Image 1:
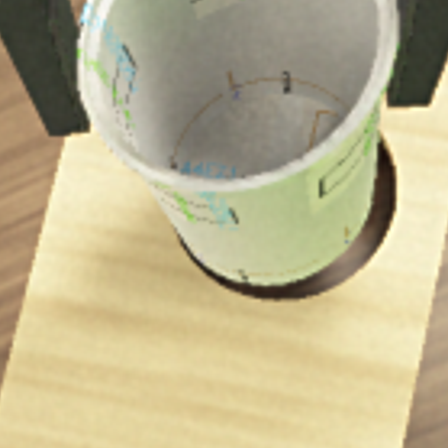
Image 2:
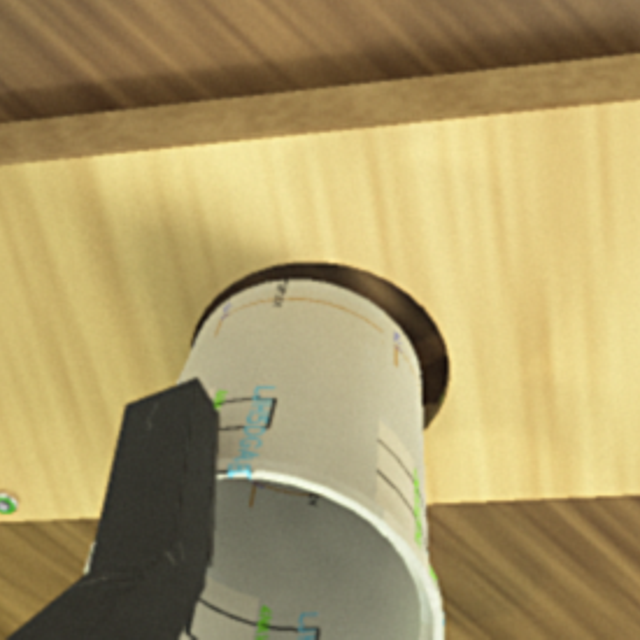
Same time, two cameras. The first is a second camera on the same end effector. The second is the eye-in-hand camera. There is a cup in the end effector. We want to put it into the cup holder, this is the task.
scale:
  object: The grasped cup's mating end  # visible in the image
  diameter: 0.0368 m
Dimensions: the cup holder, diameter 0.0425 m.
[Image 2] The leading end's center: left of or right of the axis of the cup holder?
left
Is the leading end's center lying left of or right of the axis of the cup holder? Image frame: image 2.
left
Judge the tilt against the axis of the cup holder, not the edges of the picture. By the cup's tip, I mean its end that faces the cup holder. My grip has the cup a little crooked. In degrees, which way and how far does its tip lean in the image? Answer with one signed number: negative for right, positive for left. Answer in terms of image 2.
-3°
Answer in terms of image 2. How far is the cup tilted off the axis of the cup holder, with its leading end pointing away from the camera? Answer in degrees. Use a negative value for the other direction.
5
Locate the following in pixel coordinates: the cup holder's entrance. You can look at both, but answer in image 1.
(282, 190)
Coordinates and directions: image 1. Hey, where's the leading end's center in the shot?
(270, 186)
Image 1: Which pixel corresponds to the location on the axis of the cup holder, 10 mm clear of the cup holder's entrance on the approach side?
(282, 165)
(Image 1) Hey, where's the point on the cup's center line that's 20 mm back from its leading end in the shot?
(257, 133)
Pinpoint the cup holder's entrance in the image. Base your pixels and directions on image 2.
(318, 368)
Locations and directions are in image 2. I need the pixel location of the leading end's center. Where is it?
(304, 380)
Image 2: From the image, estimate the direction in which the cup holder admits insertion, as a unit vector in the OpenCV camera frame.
[0.11, -0.44, 0.89]
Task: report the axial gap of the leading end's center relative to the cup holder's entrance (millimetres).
4.6
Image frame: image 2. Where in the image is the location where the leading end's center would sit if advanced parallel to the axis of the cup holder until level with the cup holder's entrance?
(306, 361)
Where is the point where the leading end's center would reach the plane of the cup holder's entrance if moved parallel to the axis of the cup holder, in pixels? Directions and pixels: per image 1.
(271, 197)
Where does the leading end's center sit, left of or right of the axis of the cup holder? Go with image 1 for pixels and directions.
left
